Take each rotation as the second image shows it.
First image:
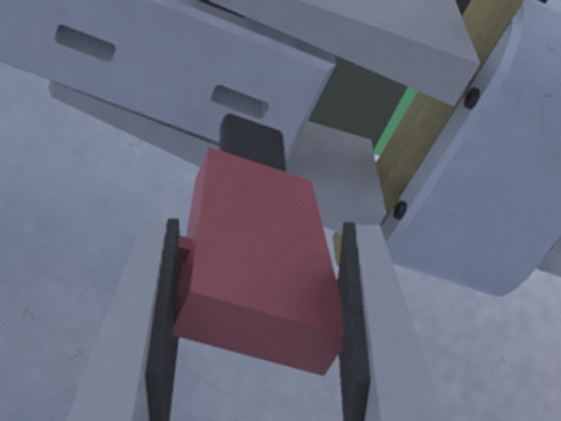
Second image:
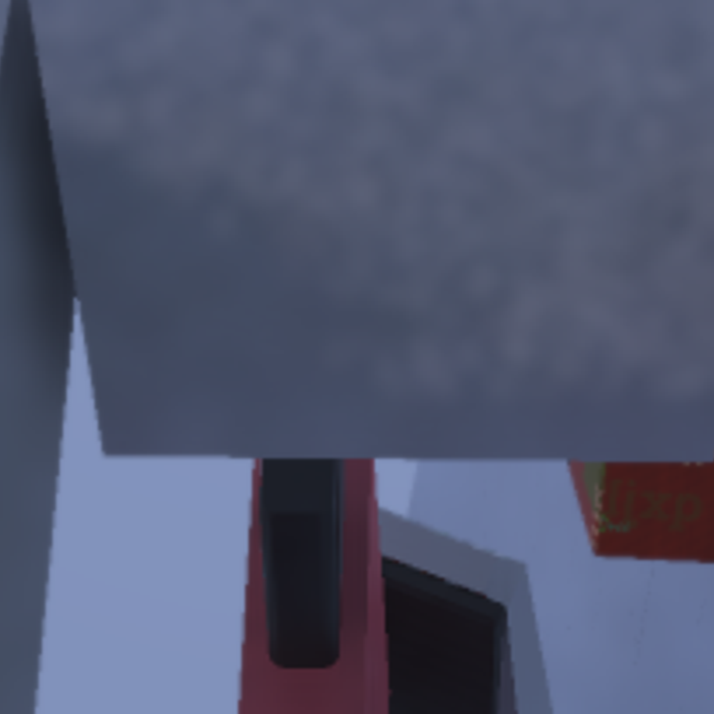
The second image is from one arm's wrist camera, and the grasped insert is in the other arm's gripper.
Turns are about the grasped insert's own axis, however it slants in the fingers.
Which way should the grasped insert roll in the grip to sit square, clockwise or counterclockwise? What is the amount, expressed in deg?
21° clockwise
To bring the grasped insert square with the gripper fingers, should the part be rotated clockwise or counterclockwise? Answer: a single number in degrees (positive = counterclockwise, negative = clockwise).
-21
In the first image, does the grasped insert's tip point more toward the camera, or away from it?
away
